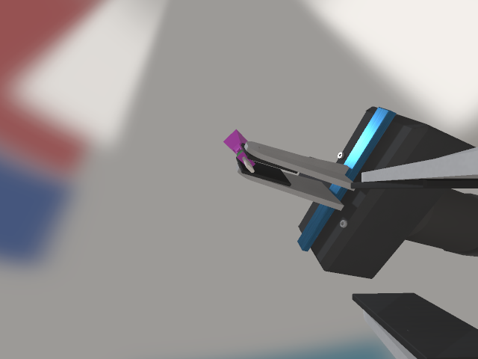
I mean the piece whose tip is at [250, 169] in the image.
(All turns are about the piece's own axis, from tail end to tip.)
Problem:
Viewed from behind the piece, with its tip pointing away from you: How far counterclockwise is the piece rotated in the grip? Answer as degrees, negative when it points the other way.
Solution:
26
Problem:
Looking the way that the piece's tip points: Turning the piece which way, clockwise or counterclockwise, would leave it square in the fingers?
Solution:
clockwise
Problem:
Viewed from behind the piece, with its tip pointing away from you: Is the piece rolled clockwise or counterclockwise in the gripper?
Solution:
counterclockwise
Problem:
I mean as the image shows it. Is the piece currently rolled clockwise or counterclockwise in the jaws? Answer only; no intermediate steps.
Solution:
clockwise
